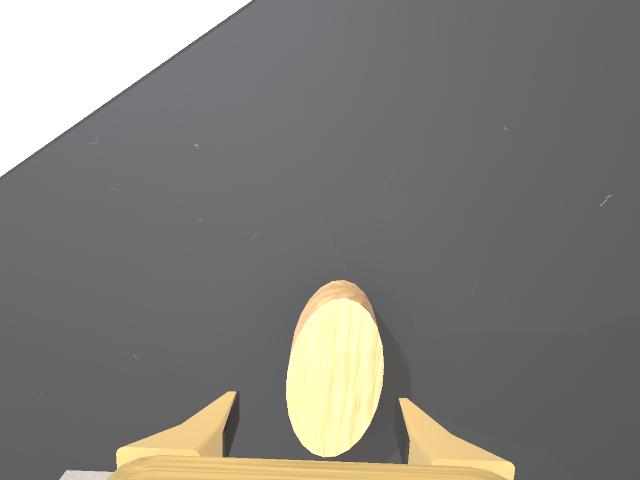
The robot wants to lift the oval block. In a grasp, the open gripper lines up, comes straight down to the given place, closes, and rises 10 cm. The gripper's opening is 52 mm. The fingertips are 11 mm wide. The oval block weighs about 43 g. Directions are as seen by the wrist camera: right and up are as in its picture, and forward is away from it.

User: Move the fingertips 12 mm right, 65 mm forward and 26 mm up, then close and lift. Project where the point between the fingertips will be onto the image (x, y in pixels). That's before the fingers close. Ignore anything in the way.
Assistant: [343, 305]

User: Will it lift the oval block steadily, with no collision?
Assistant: Yes

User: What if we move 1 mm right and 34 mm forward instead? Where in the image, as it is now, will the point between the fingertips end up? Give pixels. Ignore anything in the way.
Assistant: [320, 380]

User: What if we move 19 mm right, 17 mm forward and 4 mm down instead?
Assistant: [369, 404]

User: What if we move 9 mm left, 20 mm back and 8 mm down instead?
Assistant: [284, 457]

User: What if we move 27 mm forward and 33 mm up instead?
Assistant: [317, 300]
